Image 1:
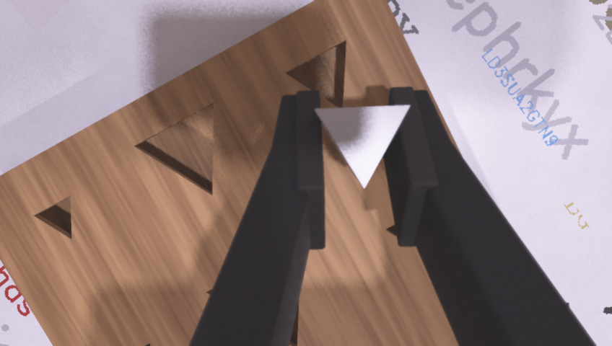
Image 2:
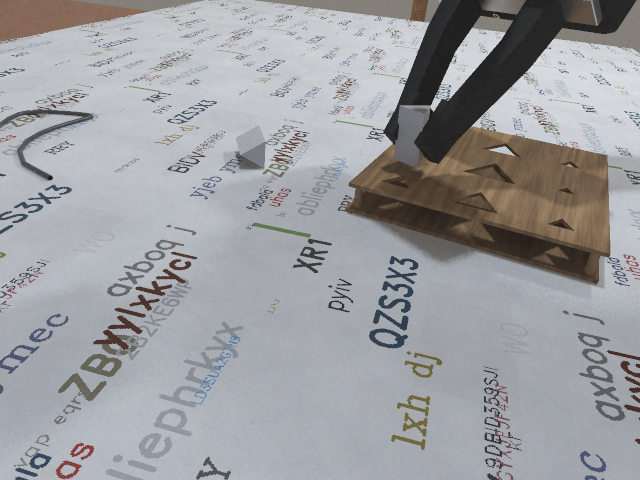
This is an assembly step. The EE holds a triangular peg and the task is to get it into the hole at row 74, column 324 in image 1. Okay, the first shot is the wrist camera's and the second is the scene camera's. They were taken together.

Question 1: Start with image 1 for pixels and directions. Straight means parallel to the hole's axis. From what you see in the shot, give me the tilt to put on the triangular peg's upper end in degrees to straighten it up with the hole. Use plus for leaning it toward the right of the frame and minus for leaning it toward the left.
-2°
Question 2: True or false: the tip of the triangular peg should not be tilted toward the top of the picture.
False
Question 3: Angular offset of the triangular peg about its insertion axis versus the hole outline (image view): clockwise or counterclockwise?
clockwise
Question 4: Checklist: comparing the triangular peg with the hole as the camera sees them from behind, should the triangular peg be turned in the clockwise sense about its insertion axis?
No
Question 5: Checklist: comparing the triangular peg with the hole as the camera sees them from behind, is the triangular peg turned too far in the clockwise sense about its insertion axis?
Yes
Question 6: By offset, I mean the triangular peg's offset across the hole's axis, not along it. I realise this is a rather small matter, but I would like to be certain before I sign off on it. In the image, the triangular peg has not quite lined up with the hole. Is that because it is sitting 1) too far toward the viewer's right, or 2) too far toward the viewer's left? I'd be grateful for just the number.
1
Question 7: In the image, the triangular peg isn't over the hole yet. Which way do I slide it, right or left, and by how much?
Left, 8 mm
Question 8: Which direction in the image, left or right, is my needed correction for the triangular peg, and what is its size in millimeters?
Left, 8 mm
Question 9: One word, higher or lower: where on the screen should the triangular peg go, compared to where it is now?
higher
